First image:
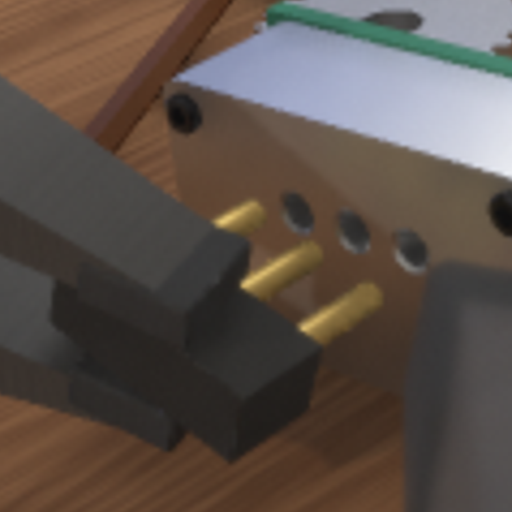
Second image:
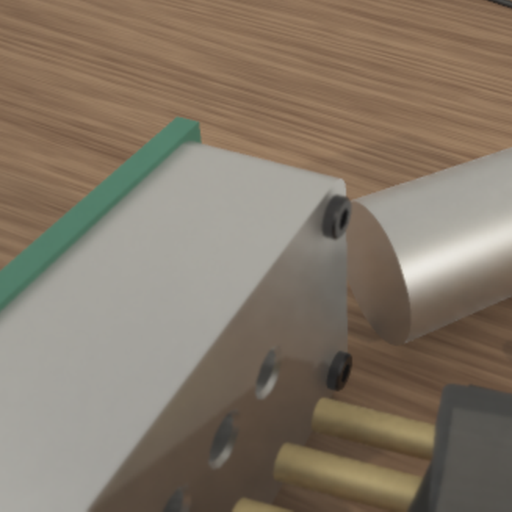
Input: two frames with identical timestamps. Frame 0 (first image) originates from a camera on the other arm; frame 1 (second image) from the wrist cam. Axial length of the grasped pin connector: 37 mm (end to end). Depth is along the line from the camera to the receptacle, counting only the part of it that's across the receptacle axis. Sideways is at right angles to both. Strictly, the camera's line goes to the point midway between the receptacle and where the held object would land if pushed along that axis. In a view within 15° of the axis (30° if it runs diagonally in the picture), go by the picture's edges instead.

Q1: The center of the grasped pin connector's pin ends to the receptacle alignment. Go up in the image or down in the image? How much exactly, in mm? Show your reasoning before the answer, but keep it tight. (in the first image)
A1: Leading end at [311, 253], receptacle at [351, 231]
Gap along the axis ≈ 8.5 mm
Pushed straight in, it lands at [349, 230]
Its miss has a component of 2.3 px up in the image
Scale that way ≈ 6.44 px/mm
Offset = 2.3 / 6.44 = 0.4 mm
So: Down, 0.4 mm

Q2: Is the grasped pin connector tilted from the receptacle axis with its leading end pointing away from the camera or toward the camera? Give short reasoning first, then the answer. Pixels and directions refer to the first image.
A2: If it were straight, the grasped pin connector would be seen about 53° from end-on
It's seen about 50° from end-on
Its tail end leans 53 - 50 = 3° toward the camera, so its leading end points away from the camera
So: Away

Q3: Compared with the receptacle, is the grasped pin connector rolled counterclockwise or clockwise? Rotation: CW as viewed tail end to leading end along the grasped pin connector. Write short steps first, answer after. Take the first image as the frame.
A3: Across its leading end, its midline runs from [244, 205] to [381, 303]
Matched to the receptacle, that would run from [243, 232] to [383, 276]
So it's rolled about 20° clockwise
So: Clockwise
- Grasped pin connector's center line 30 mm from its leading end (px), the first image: [174, 338]
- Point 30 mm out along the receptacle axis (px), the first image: [214, 317]
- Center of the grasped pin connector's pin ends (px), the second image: [281, 461]
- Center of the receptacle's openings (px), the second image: [225, 438]
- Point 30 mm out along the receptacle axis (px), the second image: [439, 508]
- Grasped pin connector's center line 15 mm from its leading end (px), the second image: [391, 490]
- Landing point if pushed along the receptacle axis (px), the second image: [223, 442]

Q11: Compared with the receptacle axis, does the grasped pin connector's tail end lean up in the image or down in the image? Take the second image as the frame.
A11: Up
